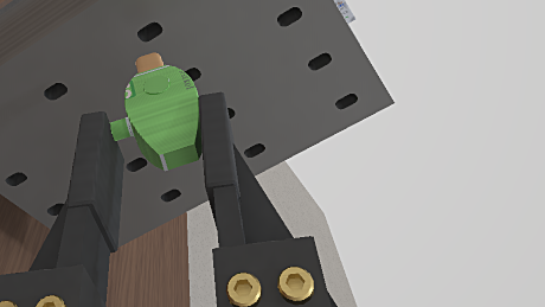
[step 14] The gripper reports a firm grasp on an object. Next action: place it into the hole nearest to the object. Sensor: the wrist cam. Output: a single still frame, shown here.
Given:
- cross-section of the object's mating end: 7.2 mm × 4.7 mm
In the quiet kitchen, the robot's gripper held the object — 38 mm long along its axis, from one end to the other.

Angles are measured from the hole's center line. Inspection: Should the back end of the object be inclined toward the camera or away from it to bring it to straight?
The back end should be inclined 2° away from the camera.

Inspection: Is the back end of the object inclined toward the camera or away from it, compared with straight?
The back end is inclined 2° toward the camera.

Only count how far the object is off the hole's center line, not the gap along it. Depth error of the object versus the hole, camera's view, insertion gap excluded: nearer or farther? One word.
farther

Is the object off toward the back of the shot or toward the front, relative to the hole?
Toward the back

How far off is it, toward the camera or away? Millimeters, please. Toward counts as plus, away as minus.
-0.8 mm

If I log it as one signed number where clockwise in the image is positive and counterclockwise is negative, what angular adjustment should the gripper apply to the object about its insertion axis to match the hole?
-22°

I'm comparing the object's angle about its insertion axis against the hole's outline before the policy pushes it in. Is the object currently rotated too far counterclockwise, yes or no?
No.

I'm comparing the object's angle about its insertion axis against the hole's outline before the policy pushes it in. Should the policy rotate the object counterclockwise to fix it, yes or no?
Yes.

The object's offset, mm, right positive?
-1.5 mm

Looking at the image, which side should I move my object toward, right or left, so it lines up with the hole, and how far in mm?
Right, 1.5 mm

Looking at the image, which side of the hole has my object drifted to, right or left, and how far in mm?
Left, 1.5 mm

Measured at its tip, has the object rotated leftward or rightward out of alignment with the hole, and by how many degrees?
Leftward, 6°

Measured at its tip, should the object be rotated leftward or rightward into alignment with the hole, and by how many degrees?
Rightward, 6°

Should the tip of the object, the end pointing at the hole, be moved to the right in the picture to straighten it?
Yes
